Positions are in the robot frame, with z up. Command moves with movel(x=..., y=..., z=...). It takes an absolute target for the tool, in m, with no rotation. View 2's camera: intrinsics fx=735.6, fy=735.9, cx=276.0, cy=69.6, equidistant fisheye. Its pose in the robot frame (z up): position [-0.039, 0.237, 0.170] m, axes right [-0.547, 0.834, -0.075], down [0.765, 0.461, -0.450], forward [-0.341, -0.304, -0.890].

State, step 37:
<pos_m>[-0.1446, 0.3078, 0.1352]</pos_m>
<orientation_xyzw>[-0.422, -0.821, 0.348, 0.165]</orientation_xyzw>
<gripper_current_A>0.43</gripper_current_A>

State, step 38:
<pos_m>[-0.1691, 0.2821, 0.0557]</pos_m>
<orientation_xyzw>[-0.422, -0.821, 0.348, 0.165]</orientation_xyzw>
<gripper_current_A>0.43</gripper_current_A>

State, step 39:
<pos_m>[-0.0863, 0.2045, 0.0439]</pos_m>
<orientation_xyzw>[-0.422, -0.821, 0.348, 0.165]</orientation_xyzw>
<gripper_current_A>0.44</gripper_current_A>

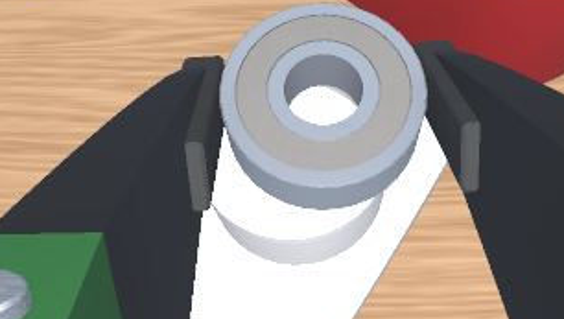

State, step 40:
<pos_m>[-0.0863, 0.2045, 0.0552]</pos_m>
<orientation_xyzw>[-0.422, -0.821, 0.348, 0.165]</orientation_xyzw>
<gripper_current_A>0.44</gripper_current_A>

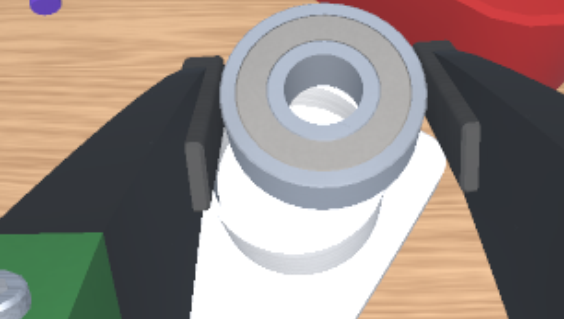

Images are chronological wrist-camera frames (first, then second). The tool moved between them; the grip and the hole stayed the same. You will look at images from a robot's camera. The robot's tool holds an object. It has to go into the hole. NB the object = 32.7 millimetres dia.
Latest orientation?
[-0.422, -0.821, 0.348, 0.165]
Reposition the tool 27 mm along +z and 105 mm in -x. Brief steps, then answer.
Now at [-0.0863, 0.2045, 0.0552]
Move by [-0.1050, 0.0000, 0.0270]
x: -0.0863 - 0.1050 = -0.1913
y: 0.2045 + 0.0000 = 0.2045
z: 0.0552 + 0.0270 = 0.0822
So: movel(x=-0.1913, y=0.2045, z=0.0822)
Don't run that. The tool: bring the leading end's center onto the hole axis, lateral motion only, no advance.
movel(x=-0.0825, y=0.2000, z=0.0552)
